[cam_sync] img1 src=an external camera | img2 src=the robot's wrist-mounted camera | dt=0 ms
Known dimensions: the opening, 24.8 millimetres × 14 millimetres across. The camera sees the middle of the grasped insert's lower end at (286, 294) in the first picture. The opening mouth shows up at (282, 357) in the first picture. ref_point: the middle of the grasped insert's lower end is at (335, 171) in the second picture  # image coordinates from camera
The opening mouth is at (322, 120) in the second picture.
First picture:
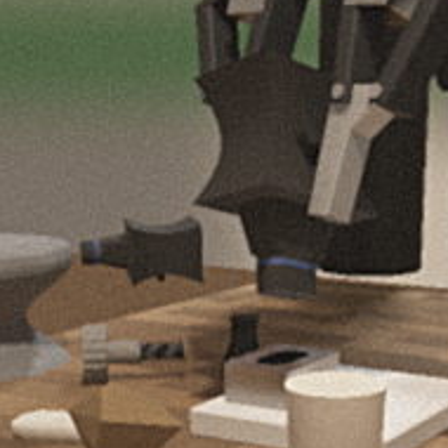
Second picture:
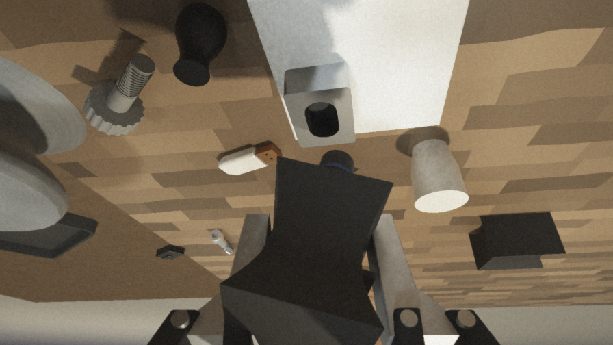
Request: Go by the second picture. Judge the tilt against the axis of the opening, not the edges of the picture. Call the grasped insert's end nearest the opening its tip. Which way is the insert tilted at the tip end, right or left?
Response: Right

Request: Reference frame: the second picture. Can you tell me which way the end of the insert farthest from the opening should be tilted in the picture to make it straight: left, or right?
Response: Right
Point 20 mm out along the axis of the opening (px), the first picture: (282, 302)
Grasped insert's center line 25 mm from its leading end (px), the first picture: (286, 223)
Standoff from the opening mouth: 23.8 mm
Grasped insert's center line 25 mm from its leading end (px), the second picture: (324, 216)
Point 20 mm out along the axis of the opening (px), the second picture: (323, 158)
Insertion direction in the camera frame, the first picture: [0.01, 0.94, 0.34]

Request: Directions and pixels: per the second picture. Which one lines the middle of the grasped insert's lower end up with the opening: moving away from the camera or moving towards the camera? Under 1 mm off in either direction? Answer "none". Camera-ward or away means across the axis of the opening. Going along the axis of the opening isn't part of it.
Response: Towards

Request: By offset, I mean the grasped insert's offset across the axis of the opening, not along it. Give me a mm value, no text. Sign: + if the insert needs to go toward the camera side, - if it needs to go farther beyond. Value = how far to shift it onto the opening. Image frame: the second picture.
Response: 4.1
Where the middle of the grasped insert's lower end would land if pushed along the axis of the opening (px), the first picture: (286, 361)
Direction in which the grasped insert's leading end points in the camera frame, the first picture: [-0.01, 1.00, -0.02]

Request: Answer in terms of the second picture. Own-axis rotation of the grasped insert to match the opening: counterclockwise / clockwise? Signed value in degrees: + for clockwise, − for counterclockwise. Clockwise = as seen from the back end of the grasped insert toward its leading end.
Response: -14

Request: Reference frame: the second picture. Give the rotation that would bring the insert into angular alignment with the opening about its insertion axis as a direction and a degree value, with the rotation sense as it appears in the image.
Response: anticlockwise 14 deg

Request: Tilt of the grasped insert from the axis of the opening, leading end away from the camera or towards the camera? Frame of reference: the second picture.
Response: Away

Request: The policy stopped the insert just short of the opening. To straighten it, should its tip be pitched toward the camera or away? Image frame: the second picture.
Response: Its tip should be pitched toward the camera.
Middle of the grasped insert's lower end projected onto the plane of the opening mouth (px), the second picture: (333, 126)

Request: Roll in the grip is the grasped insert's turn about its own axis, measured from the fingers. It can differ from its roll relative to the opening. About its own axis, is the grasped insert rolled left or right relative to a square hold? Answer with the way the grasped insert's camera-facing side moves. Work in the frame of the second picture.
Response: Right

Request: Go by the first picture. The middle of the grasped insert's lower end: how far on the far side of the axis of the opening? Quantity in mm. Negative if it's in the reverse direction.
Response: -6.2

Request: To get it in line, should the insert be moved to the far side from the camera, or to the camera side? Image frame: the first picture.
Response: To the far side from the camera, 6.2 mm.
